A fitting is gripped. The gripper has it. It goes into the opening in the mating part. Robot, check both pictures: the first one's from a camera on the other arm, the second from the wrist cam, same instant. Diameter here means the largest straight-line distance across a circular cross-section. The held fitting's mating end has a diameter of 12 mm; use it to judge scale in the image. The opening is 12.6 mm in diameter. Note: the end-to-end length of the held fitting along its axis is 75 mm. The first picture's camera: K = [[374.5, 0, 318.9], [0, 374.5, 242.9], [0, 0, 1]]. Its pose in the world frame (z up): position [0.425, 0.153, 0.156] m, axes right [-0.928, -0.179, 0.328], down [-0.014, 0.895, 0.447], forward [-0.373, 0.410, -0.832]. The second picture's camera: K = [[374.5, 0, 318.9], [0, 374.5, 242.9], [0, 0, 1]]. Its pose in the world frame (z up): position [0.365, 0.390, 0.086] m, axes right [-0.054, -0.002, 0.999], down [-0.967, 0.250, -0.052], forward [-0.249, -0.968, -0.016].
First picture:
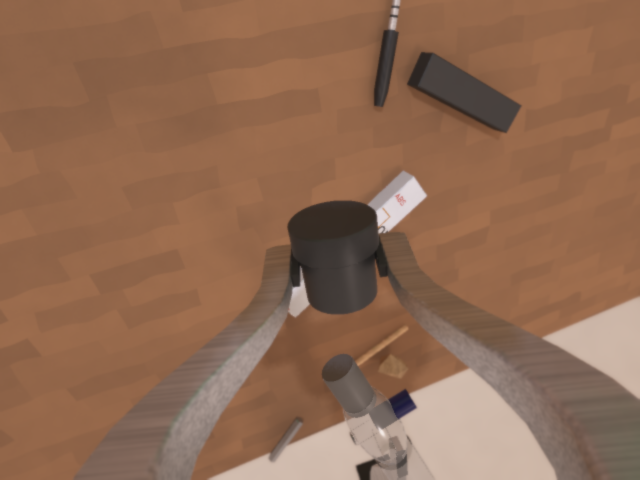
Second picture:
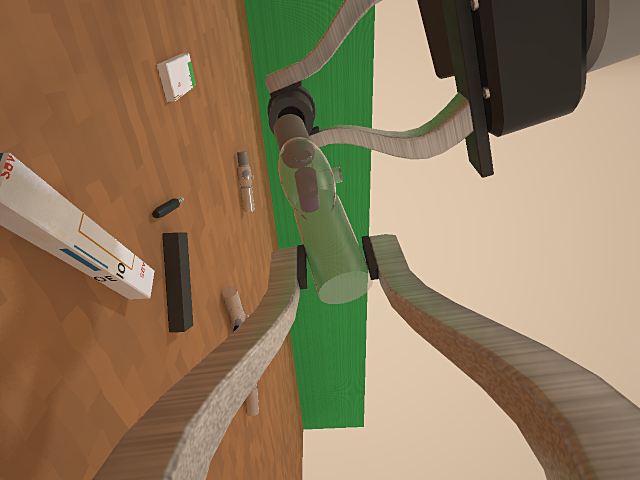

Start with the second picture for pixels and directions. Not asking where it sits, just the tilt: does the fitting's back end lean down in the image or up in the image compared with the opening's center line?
down
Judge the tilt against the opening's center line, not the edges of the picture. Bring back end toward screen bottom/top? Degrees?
Toward screen top, 17.1°
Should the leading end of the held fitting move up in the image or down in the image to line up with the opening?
down
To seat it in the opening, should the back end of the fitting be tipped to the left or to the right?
left
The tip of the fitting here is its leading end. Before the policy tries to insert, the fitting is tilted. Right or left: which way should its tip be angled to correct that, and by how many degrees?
Right, 12.0 degrees
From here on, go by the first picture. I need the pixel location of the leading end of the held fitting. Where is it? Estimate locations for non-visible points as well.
(337, 367)
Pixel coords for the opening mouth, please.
(341, 291)
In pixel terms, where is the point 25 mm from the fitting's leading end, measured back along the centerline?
(369, 415)
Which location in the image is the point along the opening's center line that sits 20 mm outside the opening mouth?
(349, 341)
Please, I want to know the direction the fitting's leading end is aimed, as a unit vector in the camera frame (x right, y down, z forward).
[-0.48, -0.80, -0.35]
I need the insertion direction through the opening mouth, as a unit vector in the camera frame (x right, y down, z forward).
[-0.14, -0.86, -0.48]
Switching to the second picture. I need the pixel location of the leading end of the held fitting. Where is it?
(288, 127)
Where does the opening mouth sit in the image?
(291, 120)
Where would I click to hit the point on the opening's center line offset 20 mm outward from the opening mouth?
(290, 134)
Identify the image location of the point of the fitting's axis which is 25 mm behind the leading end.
(303, 168)
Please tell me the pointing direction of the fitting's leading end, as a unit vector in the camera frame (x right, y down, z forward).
[-0.25, -0.75, 0.61]
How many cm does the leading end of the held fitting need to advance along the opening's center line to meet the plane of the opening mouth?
2.90 cm
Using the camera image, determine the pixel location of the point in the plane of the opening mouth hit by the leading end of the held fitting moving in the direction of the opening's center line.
(290, 108)
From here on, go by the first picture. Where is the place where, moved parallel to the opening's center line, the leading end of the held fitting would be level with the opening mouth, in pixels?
(324, 297)
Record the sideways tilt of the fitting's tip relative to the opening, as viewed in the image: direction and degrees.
Left, 20.1°
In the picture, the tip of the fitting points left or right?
left
